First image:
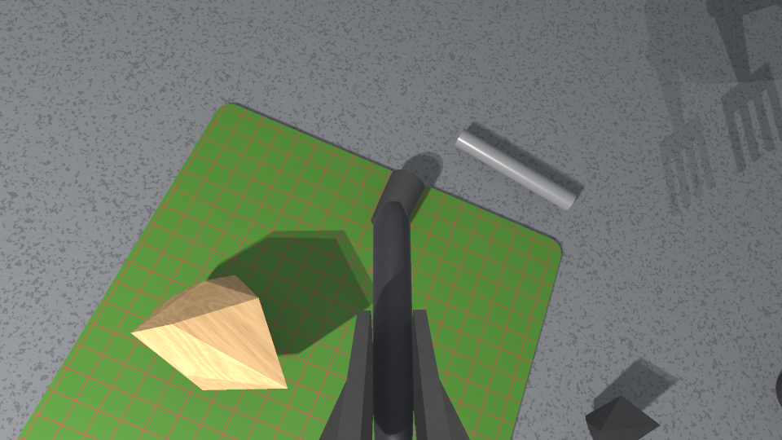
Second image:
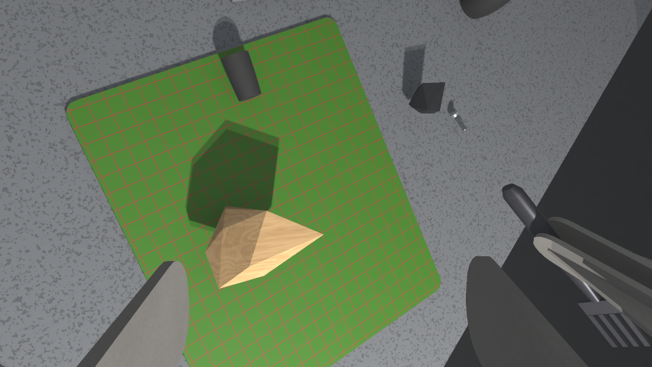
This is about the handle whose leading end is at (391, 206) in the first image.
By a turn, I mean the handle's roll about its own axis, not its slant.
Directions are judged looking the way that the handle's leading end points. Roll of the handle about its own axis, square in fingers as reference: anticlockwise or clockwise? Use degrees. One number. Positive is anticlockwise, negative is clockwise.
-27
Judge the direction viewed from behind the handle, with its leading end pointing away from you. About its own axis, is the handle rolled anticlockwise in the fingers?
no
